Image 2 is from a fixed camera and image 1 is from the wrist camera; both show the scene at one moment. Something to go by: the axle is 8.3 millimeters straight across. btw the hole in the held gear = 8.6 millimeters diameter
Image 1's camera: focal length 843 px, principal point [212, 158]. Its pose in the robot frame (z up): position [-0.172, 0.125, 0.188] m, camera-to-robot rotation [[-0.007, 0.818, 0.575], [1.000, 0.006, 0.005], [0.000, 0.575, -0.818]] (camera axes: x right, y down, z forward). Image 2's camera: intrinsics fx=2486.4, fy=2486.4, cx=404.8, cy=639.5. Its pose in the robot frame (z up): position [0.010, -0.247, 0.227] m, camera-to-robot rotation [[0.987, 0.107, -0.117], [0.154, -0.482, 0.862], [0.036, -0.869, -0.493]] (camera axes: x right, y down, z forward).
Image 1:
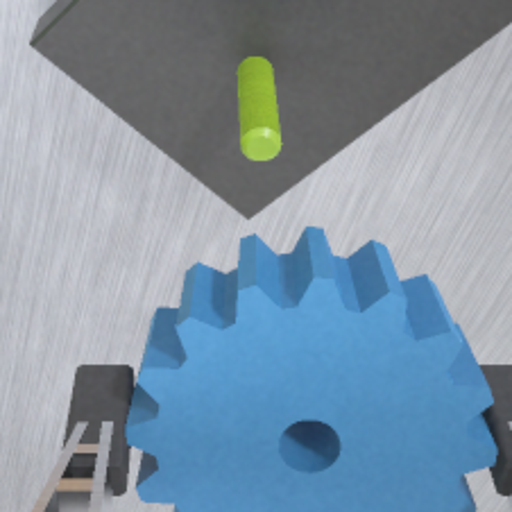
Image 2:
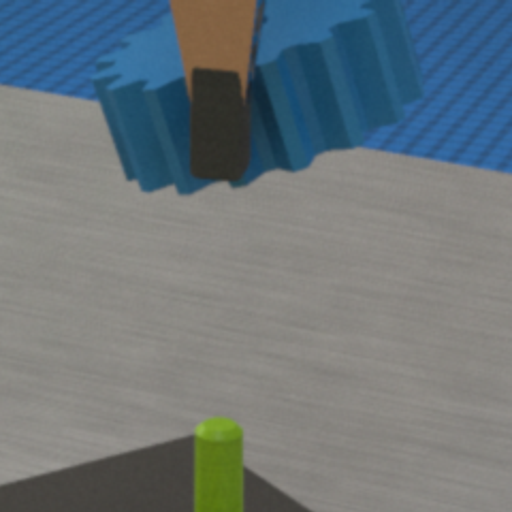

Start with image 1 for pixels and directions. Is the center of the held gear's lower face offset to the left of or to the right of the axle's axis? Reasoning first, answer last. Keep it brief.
Leading end at [302, 377], axle at [261, 148]
Gap along the axis ≈ 51.7 mm
Pushed straight on, it lands at [280, 181]
Its miss has a component of 16.0 px right
Scale that way ≈ 4.89 px/mm
Offset = 16.0 / 4.89 = 3.3 mm
=> right

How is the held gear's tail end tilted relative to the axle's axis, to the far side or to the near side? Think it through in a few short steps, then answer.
Leading end at [302, 377]
10 mm back along its center line: [306, 414]
If it were straight, that would be at [308, 430]
The difference has a component of 13.2 px to the near side
At about 4.32 px/mm, that's 13.2 / 4.32 = 3.1 mm
Its tail end leans asin(3.1 / 10) = 18° that way, so its leading end points to the far side
=> near side

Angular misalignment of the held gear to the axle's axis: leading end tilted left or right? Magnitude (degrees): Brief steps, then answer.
Leading end at [302, 377]
10 mm back along its center line: [306, 414]
If it were straight, that would be at [308, 430]
The difference has a component of 0.6 px left
At about 6.82 px/mm, that's 0.6 / 6.82 = 0.1 mm
Its tail end leans asin(0.1 / 10) = 1° that way, so its leading end points right
=> right, 1°

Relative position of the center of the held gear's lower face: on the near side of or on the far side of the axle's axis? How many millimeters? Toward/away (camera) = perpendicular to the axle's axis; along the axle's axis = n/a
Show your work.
Image 1: leading end at [302, 377], axle at [261, 148]
Image 2: leading end at [274, 128], axle at [219, 424]
Let g be the gap along the axis, d the offset away from image 1's camera, and s the offset to the right in image 1
s ≈ 3.3 mm
In image 1 it looks 36.6 mm out along the axis: 0.57 g + 0.82 d - 0.01 s = 36.6
In image 2 it looks 48.0 mm out along the axis: 0.91 g - 0.04 d + 0.42 s = 48.0
Solving: g = 51.6 mm, d = 8.8 mm
=> far side, 8.8 mm
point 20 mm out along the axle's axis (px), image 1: [266, 210]
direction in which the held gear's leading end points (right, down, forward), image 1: [0.05, -0.30, 0.95]
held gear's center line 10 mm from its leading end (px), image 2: [256, 70]
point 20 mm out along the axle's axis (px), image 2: [219, 315]
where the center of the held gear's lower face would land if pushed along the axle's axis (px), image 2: [271, 418]
